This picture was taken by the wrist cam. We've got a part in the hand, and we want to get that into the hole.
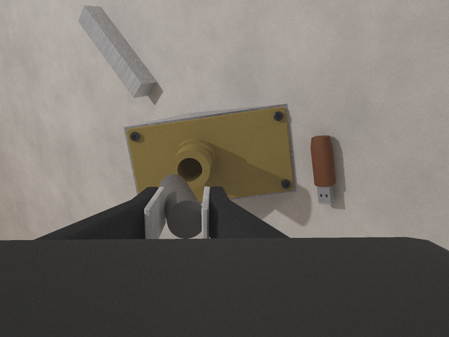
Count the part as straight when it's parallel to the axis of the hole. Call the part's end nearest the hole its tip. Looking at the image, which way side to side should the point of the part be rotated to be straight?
Right

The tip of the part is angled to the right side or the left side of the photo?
It is angled to the left side.

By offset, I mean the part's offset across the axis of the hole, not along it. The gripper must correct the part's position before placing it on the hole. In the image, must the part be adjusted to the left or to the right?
To the right

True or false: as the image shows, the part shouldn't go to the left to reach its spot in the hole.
True

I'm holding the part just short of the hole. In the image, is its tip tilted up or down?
Down
